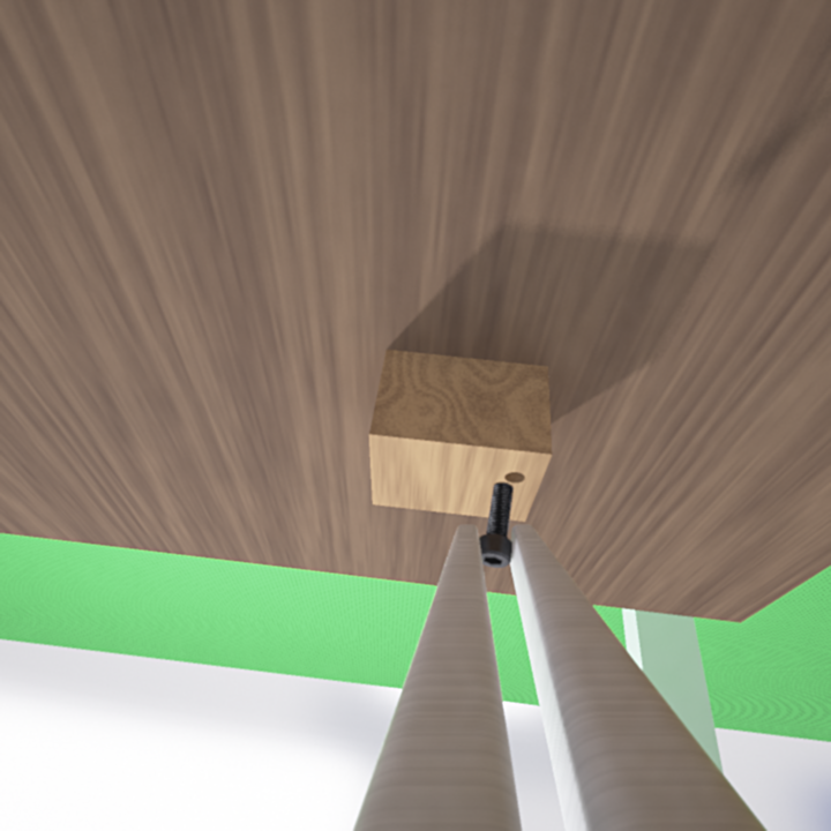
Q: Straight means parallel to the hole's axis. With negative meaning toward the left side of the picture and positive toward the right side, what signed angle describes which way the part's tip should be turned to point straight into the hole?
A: -6.1°

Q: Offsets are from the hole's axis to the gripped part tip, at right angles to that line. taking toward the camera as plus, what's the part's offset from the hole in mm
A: +15.1 mm

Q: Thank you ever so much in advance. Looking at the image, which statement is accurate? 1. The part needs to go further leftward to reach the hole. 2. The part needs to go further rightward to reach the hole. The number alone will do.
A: 2

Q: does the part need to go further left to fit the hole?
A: no

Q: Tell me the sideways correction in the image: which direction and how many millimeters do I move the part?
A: Right, 3.3 mm
